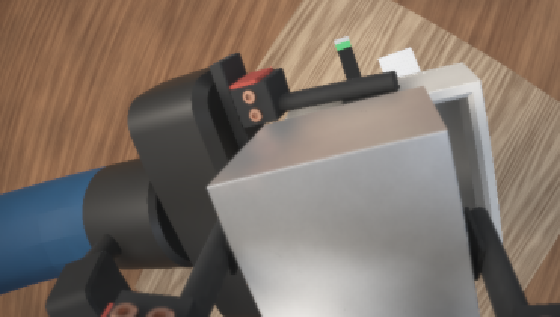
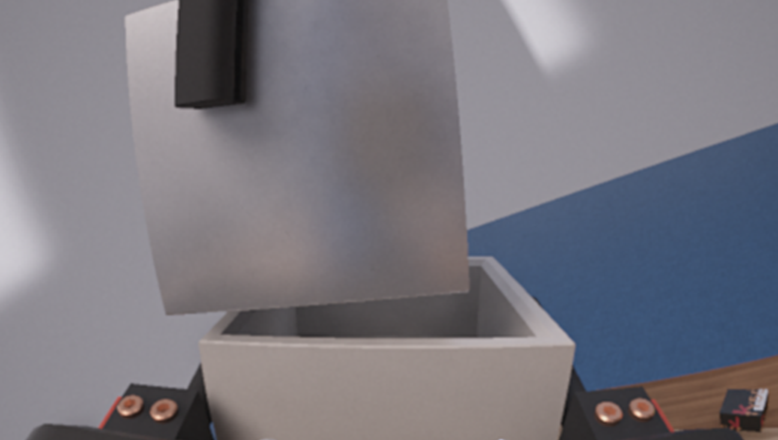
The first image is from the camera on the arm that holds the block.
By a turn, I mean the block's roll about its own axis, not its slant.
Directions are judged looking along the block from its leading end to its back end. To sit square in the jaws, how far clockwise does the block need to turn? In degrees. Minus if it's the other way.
-16
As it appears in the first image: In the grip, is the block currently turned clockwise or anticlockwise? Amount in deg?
Anticlockwise, 16 deg
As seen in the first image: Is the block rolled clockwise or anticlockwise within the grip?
Anticlockwise
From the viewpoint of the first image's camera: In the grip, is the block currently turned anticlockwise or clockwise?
Anticlockwise
